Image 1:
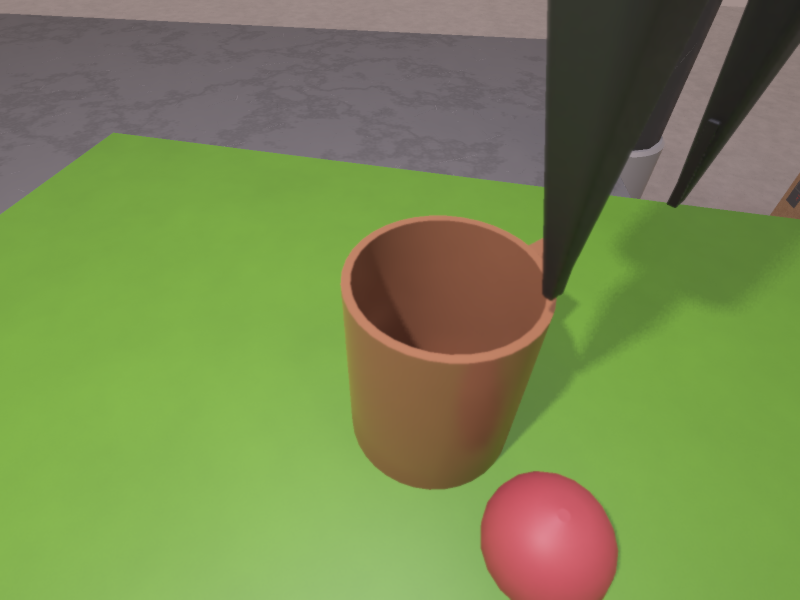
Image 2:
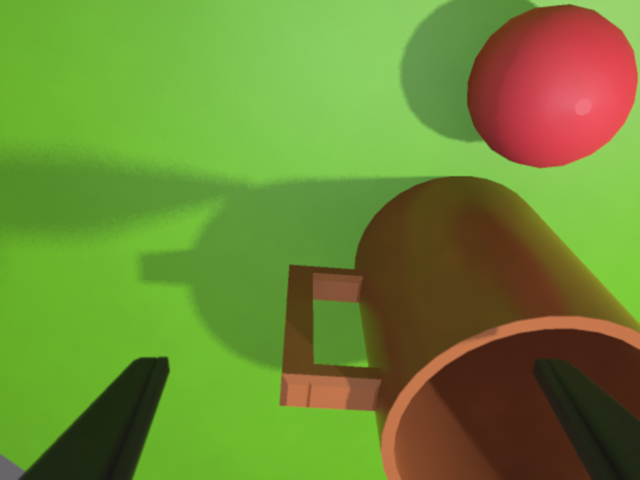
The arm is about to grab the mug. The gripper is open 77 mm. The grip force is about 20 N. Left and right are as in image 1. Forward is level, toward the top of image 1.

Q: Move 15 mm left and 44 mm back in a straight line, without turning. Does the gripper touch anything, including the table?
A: No.
